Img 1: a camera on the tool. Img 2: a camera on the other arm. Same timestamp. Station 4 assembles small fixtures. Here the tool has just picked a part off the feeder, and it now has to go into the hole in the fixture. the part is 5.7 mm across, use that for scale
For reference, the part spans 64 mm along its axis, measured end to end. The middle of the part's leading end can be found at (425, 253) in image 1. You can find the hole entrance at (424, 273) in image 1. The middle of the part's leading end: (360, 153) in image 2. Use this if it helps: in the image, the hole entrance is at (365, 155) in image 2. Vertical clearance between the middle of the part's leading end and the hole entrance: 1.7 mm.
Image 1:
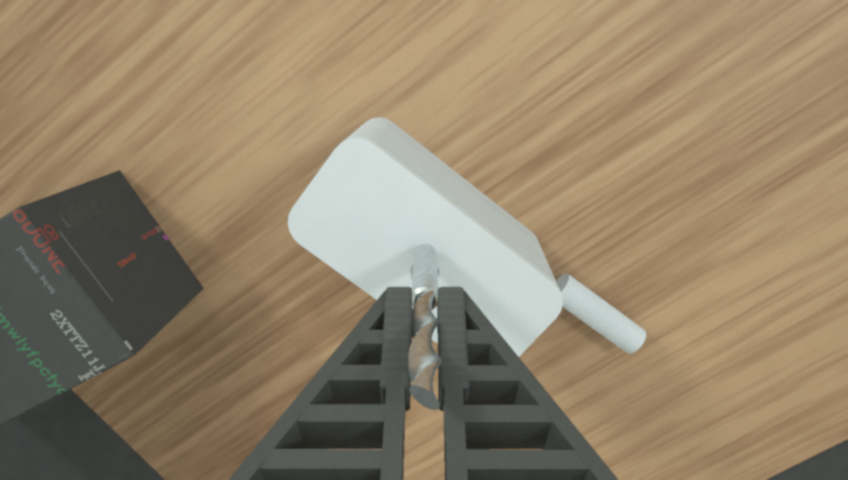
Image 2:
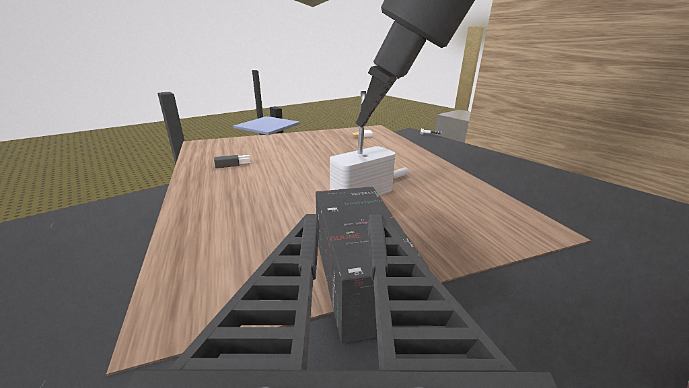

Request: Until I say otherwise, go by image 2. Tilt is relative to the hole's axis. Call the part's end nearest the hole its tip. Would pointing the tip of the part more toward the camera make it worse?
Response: Yes
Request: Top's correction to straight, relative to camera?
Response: 2° toward the camera.
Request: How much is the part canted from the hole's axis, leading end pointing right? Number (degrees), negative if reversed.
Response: -1
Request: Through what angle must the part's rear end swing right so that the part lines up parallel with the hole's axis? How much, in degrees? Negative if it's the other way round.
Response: -1
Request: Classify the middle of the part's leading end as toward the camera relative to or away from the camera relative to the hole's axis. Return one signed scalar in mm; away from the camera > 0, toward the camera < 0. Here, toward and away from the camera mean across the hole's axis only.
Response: 1.5
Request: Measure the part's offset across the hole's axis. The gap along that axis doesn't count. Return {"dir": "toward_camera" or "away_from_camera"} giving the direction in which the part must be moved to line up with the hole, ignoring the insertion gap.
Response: {"dir": "toward_camera"}
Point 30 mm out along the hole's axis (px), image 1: (418, 326)
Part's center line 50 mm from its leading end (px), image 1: (424, 352)
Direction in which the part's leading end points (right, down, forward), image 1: [0.00, -0.33, 0.95]
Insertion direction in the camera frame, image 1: [0.04, -0.32, 0.95]
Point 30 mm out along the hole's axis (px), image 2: (366, 127)
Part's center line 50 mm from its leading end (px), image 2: (362, 105)
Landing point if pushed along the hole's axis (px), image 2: (360, 155)
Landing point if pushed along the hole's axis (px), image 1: (425, 251)
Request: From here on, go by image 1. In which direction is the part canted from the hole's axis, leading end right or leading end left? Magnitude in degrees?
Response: Left, 3°
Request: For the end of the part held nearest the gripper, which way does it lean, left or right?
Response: right
